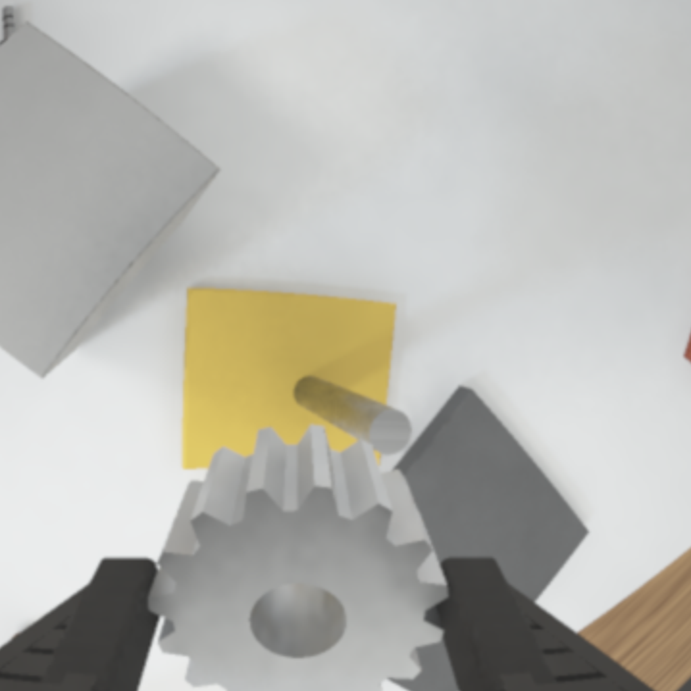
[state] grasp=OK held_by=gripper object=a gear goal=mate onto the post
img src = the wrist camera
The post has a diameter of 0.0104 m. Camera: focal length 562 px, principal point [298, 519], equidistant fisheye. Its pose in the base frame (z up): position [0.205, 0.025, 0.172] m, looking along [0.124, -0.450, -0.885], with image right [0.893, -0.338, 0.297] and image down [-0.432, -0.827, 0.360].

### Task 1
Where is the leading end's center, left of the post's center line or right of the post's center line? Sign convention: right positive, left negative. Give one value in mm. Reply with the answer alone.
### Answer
-32
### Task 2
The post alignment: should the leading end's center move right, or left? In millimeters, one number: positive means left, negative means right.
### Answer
-32
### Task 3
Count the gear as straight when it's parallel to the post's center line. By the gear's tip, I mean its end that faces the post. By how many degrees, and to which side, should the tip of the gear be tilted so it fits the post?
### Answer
17° to the left
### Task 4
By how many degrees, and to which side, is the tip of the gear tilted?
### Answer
17° to the right
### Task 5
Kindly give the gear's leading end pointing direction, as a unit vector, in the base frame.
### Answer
[0.32, 0.01, -0.95]
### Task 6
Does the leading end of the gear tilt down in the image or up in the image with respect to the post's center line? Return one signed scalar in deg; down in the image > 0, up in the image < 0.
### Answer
-7
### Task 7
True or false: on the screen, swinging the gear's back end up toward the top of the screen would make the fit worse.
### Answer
False
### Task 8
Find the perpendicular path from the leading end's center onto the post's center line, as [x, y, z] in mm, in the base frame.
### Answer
[32.6, -5.5, 0.0]
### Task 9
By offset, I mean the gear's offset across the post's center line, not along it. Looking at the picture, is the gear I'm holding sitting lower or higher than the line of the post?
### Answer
lower
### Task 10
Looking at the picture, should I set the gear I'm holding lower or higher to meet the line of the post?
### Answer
higher
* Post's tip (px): [390, 432]
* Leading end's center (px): [298, 540]
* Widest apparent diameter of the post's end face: 47 px
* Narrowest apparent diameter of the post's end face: 41 px
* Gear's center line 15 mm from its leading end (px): [298, 602]
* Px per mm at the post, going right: 4.1
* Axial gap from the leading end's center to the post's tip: 36 mm
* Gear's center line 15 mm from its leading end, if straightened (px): [333, 587]
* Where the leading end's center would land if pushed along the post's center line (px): [246, 472]
